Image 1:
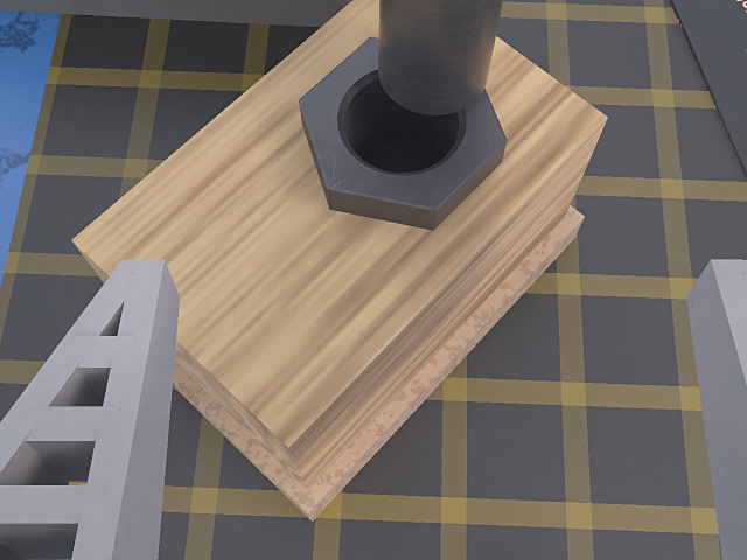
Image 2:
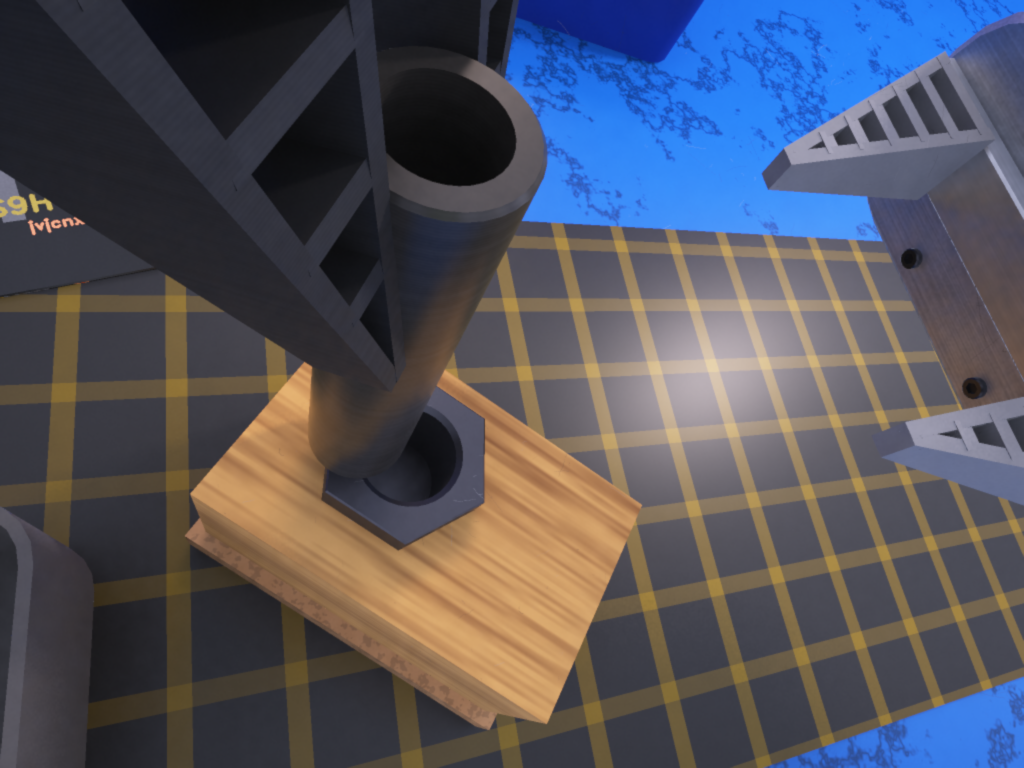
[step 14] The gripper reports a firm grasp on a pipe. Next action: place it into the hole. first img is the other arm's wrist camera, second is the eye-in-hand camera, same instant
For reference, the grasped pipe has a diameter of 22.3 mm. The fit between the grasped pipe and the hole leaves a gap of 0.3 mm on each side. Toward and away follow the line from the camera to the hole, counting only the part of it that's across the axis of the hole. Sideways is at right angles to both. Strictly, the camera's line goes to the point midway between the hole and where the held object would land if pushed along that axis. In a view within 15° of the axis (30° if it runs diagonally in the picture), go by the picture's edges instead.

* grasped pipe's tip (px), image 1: x=433, y=69
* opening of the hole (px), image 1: x=402, y=119
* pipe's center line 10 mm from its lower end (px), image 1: x=436, y=36
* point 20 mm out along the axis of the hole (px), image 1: x=404, y=56
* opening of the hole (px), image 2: x=410, y=452
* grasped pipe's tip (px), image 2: x=358, y=431
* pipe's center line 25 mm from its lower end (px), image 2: x=369, y=390
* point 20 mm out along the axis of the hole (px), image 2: x=429, y=425
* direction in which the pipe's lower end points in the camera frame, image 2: [-0.30, 0.38, 0.87]
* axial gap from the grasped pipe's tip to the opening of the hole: 1 mm
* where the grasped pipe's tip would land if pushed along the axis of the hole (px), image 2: x=358, y=432
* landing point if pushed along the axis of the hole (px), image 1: x=432, y=71

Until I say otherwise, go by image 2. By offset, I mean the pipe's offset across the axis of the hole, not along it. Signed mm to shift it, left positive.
-13 mm

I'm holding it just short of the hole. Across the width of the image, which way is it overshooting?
To the left.

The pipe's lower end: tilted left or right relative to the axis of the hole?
right

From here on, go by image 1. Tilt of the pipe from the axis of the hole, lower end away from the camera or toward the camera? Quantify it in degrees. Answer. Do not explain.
2.3° toward

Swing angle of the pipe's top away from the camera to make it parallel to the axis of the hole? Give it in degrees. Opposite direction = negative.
-2.3
